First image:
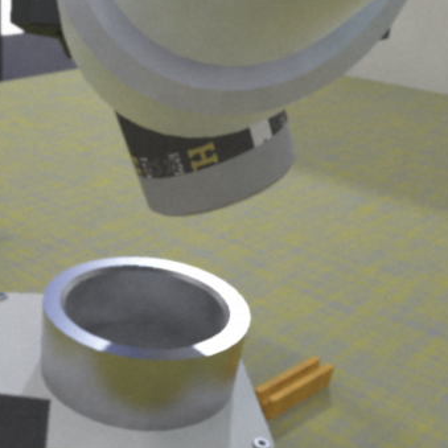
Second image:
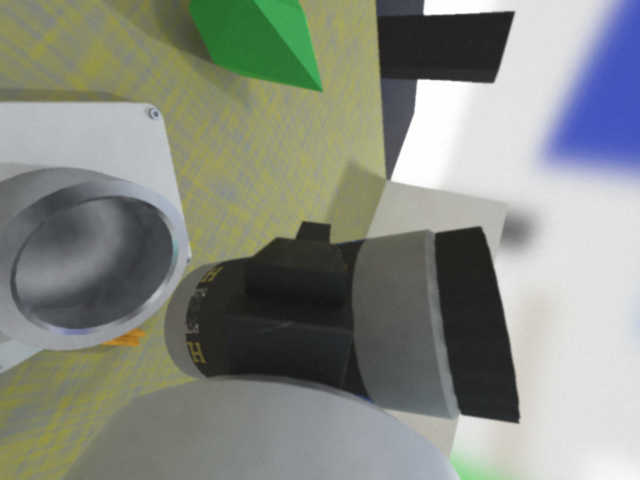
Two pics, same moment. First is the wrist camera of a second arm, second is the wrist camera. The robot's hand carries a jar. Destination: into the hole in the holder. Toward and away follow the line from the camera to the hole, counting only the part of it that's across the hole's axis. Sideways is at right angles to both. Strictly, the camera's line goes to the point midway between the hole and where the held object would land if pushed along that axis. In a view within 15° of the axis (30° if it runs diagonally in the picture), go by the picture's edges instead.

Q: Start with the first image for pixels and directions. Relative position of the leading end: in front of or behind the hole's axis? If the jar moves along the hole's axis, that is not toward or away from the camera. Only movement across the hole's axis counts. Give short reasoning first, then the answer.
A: The first image: leading end at [220, 183], hole at [144, 302]
The second image: leading end at [216, 317], hole at [115, 265]
Let g be the gap along the axis, d the offset away from the first image's camera, and s the offset to the right in the first image
s ≈ 21.1 mm
In the first image it looks 46.7 mm out along the axis: 0.87 g + 0.48 d - 0.02 s = 46.7
In the second image it looks 0.0 mm across the axis (down is positive): -0.71 d + 0.7 s = 0.0
Solving: g = 42.7 mm, d = 20.8 mm
So: behind
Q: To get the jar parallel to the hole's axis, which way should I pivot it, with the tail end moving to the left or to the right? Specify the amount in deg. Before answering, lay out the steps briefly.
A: Leading end at [220, 183]
10 mm back along its center line: [212, 158]
If it were straight, that would be at [225, 157]
The difference has a component of 11.9 px to the left
At about 2.83 px/mm, that's 11.9 / 2.83 = 4.2 mm
Its tail end leans asin(4.2 / 10) = 25° that way, so its leading end points to the right
So: right, 25°
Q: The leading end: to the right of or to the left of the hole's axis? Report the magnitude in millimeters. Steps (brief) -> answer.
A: Leading end at [220, 183], hole at [144, 302]
Gap along the axis ≈ 42.5 mm
Pushed straight in, it lands at [202, 285]
Its miss has a component of 54.4 px to the right
Scale that way ≈ 2.57 px/mm
Offset = 54.4 / 2.57 = 21.2 mm
So: right, 21.2 mm
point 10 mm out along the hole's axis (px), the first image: [147, 279]
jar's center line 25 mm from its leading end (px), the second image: [254, 317]
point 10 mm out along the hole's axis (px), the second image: [128, 272]
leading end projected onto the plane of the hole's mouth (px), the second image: [159, 288]
